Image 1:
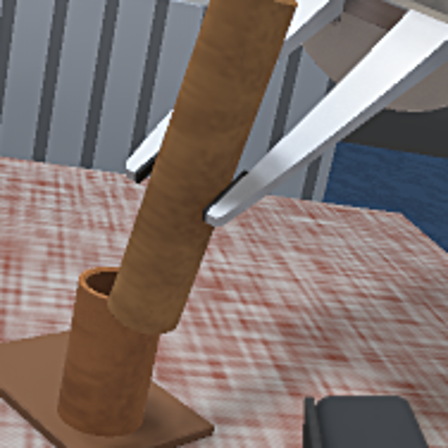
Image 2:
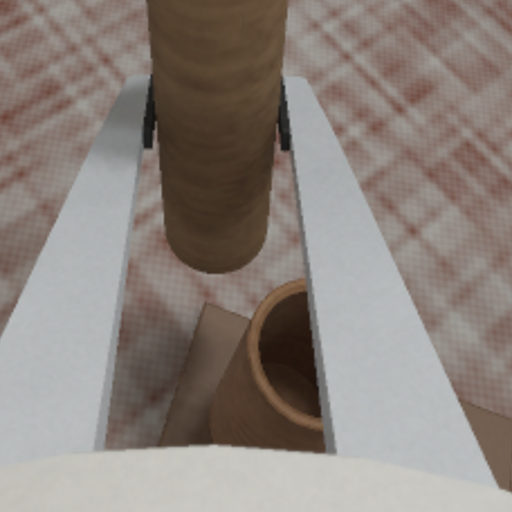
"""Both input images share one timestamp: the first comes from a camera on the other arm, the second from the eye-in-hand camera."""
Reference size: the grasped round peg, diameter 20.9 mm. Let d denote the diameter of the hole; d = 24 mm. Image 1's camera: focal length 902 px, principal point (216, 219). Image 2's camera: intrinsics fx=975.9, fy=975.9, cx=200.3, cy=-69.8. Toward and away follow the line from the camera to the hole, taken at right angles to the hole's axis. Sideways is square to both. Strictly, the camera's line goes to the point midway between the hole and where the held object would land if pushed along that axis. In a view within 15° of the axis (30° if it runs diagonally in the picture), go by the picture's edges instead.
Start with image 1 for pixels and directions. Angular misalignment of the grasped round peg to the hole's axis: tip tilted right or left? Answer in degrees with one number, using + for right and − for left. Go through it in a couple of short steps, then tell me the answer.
Tip at (141, 316)
50 mm back along its center line: (198, 158)
If it were straight, that would be at (173, 147)
The difference has a component of 25.5 px right
At about 3.76 px/mm, that's 25.5 / 3.76 = 6.8 mm
Its top leans asin(6.8 / 50) = 8° that way, so its tip points left
=> -8

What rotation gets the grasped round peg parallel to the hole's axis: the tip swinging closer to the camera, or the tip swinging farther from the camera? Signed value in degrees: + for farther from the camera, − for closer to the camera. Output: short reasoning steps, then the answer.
If it were straight, the grasped round peg would be seen about 66° from end-on
It's seen about 62° from end-on
Its top leans 66 - 62 = 4° closer to the camera, so its tip points farther from the camera
=> -4

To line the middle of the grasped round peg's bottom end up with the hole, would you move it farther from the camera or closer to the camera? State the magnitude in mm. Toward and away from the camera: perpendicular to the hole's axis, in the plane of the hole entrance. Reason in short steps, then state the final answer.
Image 1: tip at (141, 316), hole at (124, 283)
Image 2: tip at (216, 227), hole at (320, 350)
Let g be the gap along the axis, d the offset away from image 1's camera, and s the offset to the right in image 1
s ≈ 7.0 mm
In image 1 it looks -8.3 mm out along the axis: 0.93 g + 0.37 d = -8.3
In image 2 it looks -30.0 mm across the axis (right is positive): 0.92 d - 0.38 s = -30.0
Solving: g = 2.9 mm, d = -29.7 mm
=> 29.7 mm farther

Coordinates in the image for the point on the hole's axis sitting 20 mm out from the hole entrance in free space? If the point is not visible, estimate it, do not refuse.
(134, 224)

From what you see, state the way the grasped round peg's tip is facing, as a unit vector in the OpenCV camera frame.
[-0.33, 0.88, 0.35]

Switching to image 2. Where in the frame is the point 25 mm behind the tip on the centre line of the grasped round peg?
(216, 166)

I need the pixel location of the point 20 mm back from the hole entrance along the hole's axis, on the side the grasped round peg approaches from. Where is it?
(347, 310)

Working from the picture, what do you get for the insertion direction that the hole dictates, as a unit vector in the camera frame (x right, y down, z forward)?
[-0.15, 0.66, 0.73]

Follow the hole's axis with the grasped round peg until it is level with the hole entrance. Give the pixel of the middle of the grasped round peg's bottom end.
(213, 233)

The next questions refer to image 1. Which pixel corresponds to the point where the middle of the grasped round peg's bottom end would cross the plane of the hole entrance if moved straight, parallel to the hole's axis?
(139, 326)

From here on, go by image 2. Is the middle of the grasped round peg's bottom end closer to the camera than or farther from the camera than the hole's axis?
farther

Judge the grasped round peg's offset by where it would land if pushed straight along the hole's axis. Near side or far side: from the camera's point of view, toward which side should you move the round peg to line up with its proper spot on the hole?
Near side

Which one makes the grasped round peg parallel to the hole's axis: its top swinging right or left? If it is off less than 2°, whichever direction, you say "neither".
right
